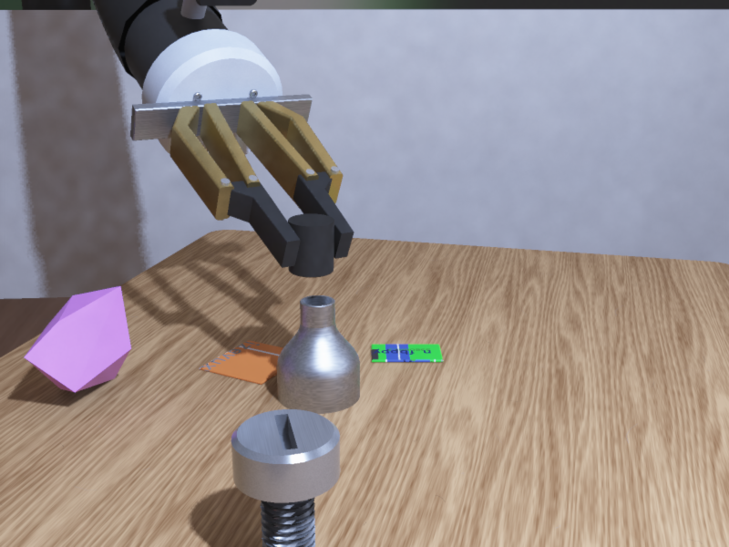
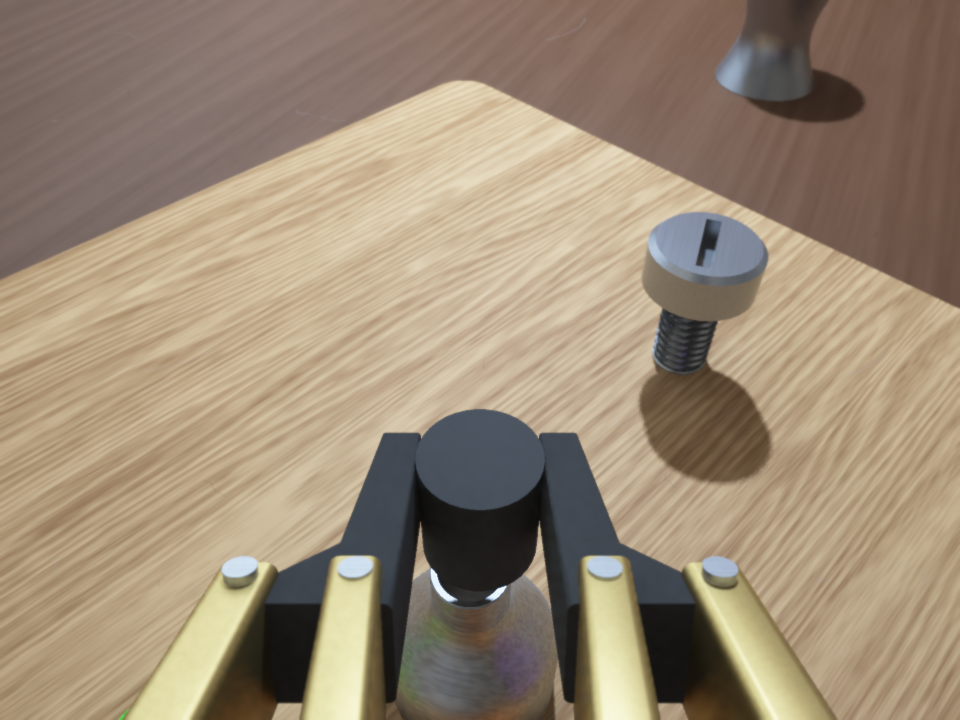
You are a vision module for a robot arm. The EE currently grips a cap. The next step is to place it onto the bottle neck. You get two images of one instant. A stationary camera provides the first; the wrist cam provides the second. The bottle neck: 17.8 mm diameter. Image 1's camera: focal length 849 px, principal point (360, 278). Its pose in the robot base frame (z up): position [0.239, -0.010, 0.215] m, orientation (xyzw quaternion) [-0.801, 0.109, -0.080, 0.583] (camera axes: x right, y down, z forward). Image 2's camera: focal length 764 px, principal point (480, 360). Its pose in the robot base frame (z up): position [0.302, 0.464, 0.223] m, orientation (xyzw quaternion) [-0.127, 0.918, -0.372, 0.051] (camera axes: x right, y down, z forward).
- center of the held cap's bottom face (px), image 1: (311, 270)
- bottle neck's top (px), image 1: (317, 300)
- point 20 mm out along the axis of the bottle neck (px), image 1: (316, 262)
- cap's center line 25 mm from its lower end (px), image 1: (311, 221)
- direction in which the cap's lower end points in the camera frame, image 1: [-0.02, 0.94, 0.34]
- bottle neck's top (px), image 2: (470, 569)
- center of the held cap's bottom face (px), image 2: (479, 540)
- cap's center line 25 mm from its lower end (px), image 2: (480, 460)
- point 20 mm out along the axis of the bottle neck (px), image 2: (469, 519)
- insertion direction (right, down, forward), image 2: [0.00, 0.70, 0.72]
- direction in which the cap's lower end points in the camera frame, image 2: [0.00, 0.73, 0.69]
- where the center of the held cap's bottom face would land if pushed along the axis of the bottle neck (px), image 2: (479, 579)
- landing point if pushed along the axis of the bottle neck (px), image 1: (311, 300)
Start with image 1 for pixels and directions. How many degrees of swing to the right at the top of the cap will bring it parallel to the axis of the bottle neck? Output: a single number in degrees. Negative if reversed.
-1
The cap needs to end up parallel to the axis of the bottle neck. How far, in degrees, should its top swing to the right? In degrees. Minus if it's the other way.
-1
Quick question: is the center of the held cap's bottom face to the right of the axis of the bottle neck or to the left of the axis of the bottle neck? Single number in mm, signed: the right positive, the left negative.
-3
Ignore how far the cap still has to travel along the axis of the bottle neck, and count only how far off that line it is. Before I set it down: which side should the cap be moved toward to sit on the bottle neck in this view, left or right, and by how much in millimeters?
Right, 3 millimeters
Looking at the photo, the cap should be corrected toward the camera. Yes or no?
Yes
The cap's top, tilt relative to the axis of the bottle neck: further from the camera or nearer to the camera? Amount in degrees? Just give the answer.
nearer, 2°
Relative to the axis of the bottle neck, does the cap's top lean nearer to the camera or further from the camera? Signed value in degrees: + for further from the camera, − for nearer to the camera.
-2
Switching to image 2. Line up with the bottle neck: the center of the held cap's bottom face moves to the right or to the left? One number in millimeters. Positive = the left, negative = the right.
2
